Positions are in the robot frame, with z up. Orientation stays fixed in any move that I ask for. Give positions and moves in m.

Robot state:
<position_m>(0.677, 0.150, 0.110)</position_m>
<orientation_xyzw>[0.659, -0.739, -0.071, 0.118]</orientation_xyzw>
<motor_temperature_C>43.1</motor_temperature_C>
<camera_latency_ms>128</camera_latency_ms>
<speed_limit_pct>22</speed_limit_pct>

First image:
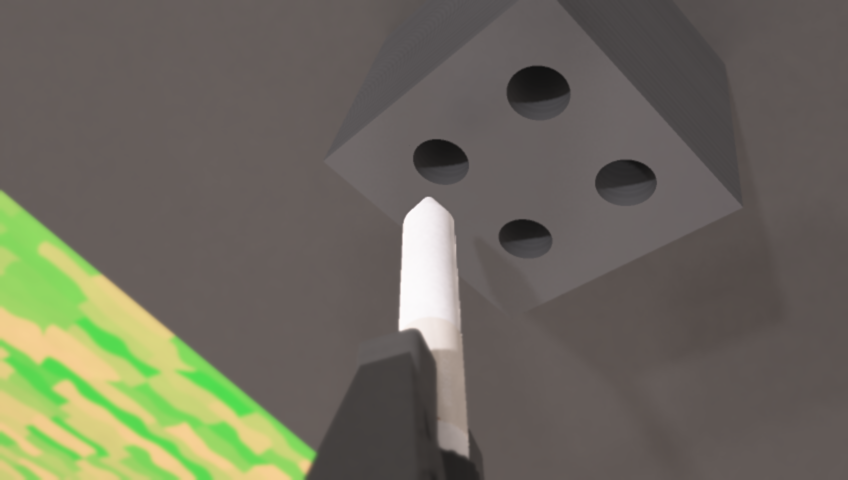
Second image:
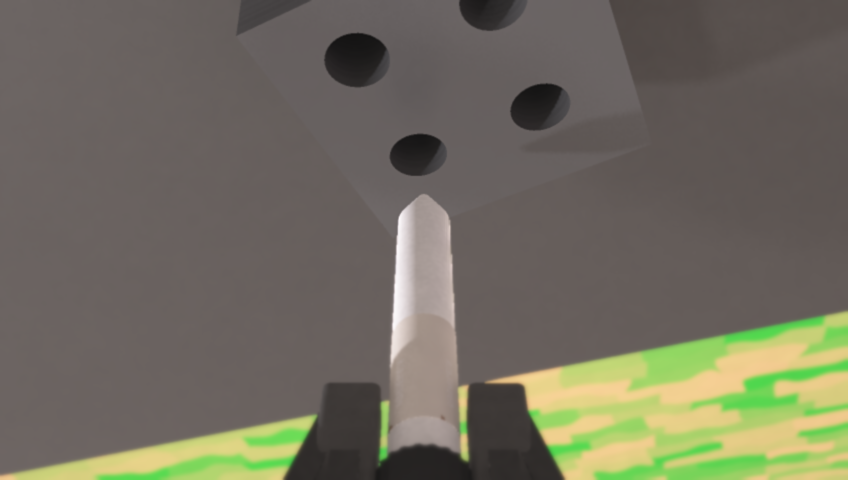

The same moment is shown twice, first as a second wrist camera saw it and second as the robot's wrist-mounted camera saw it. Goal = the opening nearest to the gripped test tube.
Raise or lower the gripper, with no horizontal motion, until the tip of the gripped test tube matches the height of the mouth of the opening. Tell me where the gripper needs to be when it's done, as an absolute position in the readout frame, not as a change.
(0.677, 0.150, 0.098)
